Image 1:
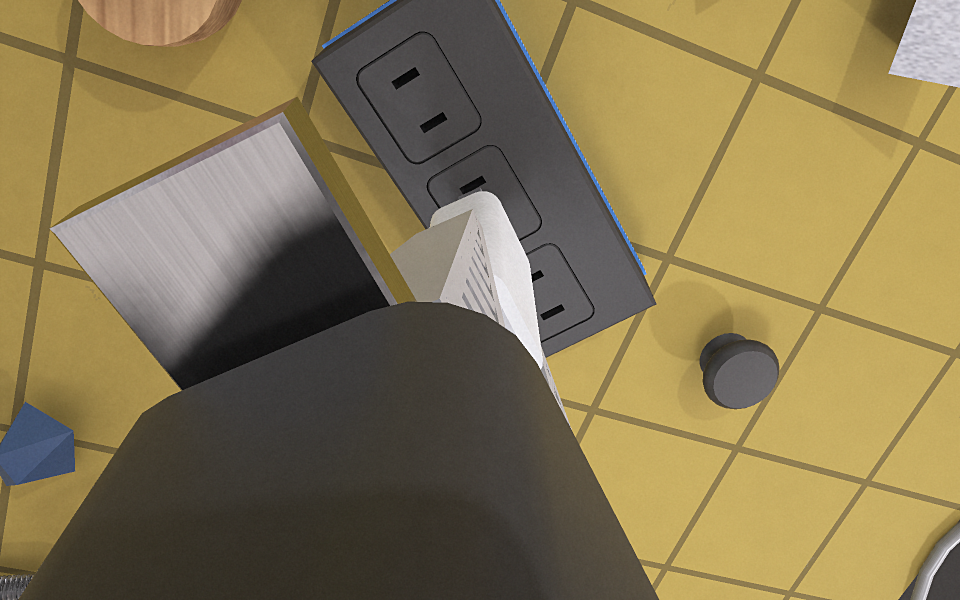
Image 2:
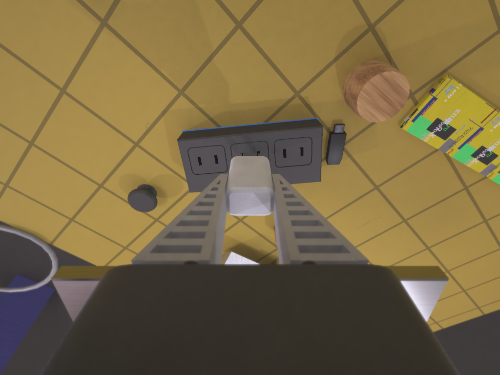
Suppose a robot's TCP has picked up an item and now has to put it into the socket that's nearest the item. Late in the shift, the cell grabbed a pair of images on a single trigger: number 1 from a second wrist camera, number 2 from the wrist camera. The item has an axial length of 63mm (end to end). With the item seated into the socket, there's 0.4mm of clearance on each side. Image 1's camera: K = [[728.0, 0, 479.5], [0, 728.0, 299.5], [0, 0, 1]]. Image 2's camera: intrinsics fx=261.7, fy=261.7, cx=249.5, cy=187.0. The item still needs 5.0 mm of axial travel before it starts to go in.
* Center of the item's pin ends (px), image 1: (480, 214)
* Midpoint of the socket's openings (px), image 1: (485, 204)
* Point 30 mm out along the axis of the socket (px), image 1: (485, 252)
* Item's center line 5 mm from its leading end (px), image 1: (480, 222)
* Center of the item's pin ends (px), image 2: (249, 157)
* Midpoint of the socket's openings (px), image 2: (250, 156)
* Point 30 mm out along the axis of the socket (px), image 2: (250, 174)
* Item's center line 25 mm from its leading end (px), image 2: (249, 172)
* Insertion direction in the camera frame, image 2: [0.00, -0.48, 0.88]
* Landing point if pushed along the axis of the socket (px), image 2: (249, 154)
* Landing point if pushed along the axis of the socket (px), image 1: (480, 207)
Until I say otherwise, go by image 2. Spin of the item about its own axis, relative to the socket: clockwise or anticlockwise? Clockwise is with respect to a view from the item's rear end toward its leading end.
Clockwise
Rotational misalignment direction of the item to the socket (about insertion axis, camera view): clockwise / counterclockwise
clockwise
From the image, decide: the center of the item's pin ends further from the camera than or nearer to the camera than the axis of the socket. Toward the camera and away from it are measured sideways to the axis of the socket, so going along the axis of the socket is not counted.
Nearer
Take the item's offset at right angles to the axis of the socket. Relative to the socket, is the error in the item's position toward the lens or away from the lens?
Toward the lens
